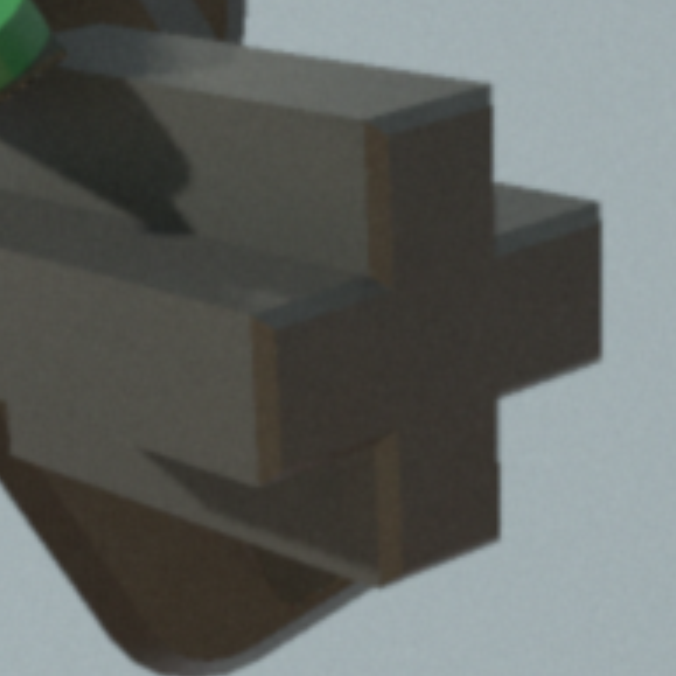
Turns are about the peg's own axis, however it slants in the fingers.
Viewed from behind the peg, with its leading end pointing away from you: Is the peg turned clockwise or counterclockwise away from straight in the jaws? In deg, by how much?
Counterclockwise, 27°
